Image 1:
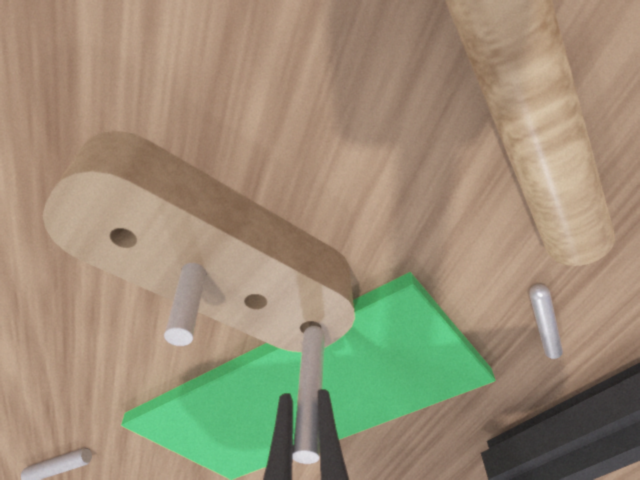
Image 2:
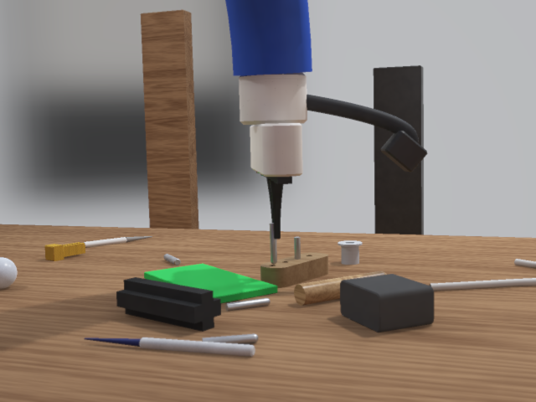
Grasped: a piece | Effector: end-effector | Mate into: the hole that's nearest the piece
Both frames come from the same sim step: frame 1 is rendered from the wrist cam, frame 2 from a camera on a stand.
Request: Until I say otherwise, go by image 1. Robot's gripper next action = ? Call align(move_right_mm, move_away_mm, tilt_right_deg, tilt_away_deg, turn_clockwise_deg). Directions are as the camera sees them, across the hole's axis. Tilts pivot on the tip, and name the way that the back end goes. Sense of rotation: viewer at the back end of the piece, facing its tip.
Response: align(-1.1, 1.4, 4, 0, 0)

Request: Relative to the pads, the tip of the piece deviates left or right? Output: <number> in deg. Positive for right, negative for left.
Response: 4.5
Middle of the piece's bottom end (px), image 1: (314, 328)
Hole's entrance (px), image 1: (310, 328)
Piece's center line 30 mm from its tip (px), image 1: (307, 429)
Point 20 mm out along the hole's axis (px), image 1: (311, 389)
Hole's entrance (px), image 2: (272, 265)
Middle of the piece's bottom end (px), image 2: (274, 264)
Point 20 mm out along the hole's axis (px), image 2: (271, 243)
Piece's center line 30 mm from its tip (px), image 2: (273, 230)
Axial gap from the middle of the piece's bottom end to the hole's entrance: 1 mm
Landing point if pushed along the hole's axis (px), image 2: (274, 265)
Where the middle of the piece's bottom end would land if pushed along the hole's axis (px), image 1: (314, 324)
